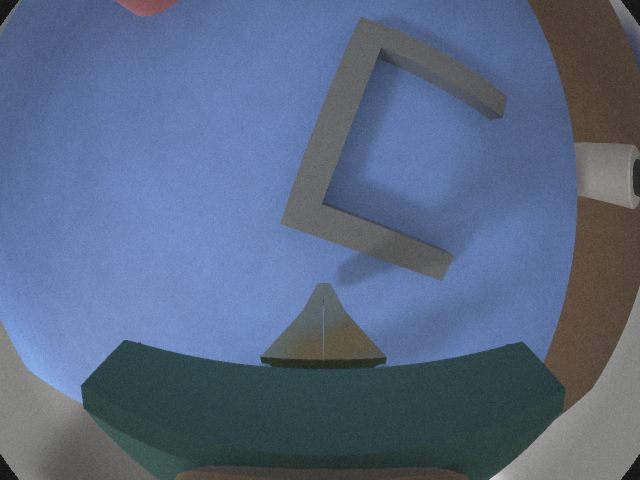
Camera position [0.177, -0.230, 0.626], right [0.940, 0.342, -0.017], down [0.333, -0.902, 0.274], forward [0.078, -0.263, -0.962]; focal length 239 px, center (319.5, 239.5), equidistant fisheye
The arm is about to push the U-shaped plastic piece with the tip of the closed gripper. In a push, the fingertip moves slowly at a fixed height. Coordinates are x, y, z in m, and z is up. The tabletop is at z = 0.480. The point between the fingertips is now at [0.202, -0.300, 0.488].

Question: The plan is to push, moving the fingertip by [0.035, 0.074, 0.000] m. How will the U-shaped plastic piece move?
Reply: It slides, and turns counterclockwise by about 20° (seen from above).
